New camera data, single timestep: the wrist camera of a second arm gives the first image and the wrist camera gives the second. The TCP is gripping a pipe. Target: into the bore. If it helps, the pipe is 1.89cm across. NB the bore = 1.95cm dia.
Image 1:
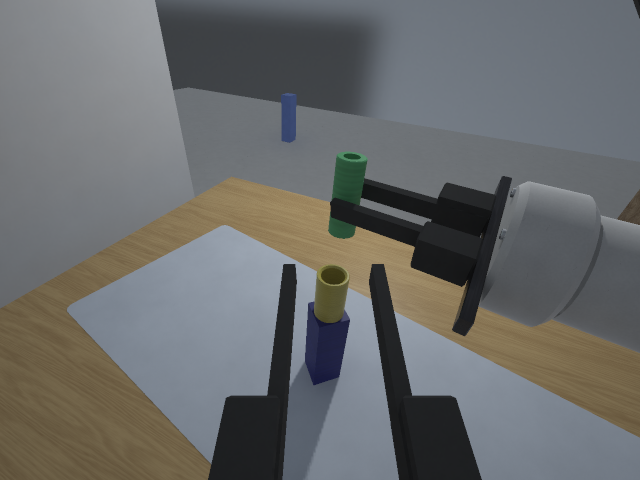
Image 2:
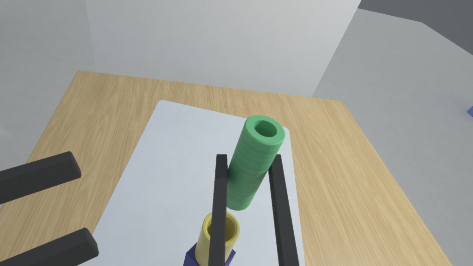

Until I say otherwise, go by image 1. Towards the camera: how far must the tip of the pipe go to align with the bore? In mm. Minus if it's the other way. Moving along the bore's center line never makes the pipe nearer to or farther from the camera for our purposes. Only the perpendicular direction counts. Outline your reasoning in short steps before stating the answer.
Image 1: lower end at (341,231), bore at (333,274)
Image 2: lower end at (235,195), bore at (221,227)
Let g be the gap along the axis, d the offset away from image 1's camera, and s the offset to the right in image 1
s ≈ 2.1 mm
In image 1 it looks 31.0 mm out along the axis: 0.74 g + 0.67 d = 31.0
In image 2 it looks 0.9 mm across the axis (right is positive): 0.75 d + 0.66 s = 0.9
Solving: g = 42.5 mm, d = -0.6 mm
So: -0.6
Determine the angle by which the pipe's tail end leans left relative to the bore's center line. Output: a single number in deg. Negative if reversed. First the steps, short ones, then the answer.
Lower end at (341,231)
50 mm back along its center line: (351,162)
If it were straight, that would be at (350,162)
The difference has a component of 0.9 px right
At about 1.65 px/mm, that's 0.9 / 1.65 = 0.5 mm
Its tail end leans asin(0.5 / 50) = 1° that way, so its lower end points left
So: -1
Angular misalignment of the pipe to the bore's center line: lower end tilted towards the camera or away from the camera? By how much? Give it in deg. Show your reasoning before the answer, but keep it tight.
If it were straight, the pipe would be seen about 57° from end-on
It's seen about 58° from end-on
Its tail end leans 58 - 57 = 1° away from the camera, so its lower end points towards the camera
So: towards, 1 deg
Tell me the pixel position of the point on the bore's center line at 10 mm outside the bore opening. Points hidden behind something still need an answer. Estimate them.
(334,265)
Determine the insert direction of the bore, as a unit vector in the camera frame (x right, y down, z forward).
[-0.06, 0.81, 0.58]
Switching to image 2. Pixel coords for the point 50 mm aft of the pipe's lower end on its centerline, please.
(262,134)
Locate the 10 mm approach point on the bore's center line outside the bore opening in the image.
(224,219)
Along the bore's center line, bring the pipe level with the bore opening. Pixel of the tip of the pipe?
(221,230)
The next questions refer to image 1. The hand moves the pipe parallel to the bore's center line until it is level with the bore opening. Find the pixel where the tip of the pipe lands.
(335,275)
